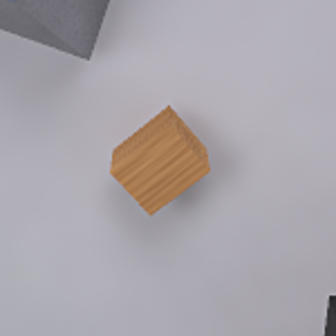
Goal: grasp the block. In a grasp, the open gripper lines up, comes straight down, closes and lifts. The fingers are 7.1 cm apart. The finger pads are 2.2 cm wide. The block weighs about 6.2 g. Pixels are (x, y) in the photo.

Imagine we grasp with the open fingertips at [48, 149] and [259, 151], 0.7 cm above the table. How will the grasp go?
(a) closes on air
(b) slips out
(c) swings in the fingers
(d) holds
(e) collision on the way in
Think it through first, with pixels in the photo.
Way in: clear.
The fingers overlap it by 1.4 cm from their tips.
Width at the pads: 3.1 cm
Once gripped, the pads press on it head-on.
Weight: about 6.2 g
Center of mass: [159, 160], 0.2 cm horizontally from the middle of where it's gripped
The pads can hold that.
Answer: d
